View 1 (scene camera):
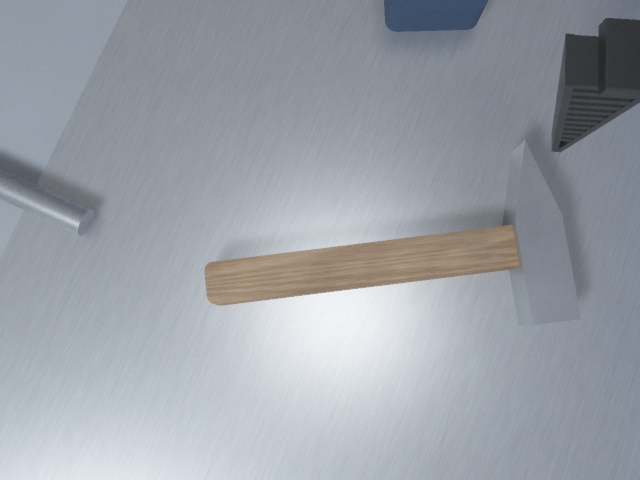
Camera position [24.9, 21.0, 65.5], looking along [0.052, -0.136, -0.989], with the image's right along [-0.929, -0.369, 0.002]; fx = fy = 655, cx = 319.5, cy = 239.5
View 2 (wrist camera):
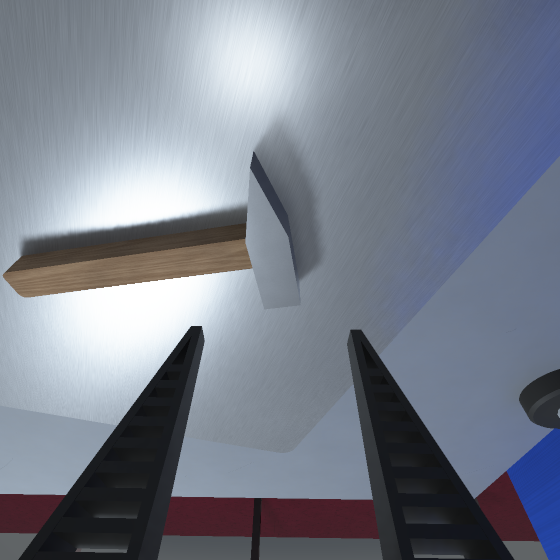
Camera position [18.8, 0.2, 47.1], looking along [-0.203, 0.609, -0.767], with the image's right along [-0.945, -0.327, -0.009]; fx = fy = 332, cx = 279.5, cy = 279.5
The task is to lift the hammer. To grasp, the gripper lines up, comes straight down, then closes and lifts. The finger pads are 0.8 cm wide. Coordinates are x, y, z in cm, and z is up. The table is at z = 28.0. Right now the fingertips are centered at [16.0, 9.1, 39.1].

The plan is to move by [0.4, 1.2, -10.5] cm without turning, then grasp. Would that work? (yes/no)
yes

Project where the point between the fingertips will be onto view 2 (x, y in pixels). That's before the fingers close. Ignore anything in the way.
[266, 216]
